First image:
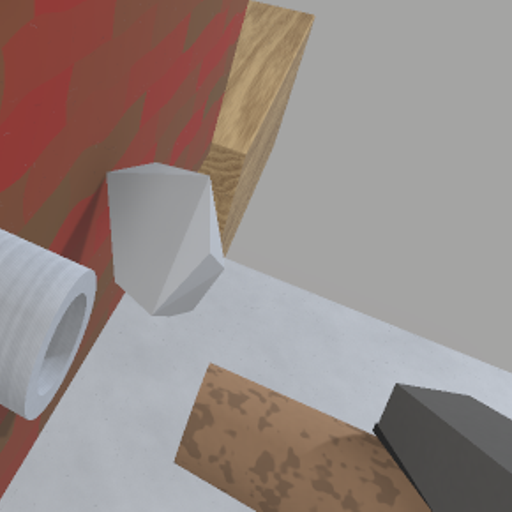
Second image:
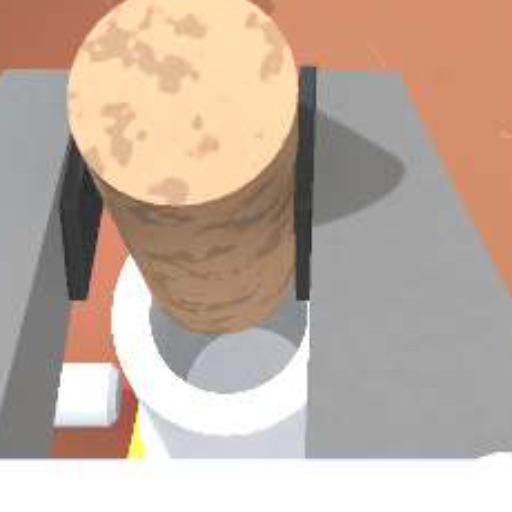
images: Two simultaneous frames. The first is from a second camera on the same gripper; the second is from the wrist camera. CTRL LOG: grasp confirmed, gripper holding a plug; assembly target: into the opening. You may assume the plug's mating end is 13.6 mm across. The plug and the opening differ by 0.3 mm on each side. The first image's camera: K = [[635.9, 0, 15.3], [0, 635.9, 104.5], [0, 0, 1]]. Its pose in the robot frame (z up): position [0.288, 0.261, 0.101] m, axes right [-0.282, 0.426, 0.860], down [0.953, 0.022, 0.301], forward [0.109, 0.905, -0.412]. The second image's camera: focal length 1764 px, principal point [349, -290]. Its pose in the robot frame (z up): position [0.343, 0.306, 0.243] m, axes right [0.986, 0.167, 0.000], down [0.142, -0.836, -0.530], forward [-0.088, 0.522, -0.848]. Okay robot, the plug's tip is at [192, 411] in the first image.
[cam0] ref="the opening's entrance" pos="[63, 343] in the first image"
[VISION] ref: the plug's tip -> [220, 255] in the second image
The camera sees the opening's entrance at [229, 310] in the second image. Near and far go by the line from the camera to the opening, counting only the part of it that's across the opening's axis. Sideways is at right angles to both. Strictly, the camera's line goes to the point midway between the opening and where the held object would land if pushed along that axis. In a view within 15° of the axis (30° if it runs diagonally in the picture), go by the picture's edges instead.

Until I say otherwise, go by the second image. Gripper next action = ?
It's lined up and straight, so slide it straight in.
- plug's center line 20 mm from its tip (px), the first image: [368, 502]
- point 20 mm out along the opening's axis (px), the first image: [209, 418]
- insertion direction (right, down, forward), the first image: [-0.86, -0.30, 0.41]
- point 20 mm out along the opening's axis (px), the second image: [214, 249]
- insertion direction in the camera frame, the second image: [0.00, 0.53, 0.85]
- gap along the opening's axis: 18 mm
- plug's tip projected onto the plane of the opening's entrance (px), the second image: [232, 309]
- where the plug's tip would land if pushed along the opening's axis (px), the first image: [63, 345]
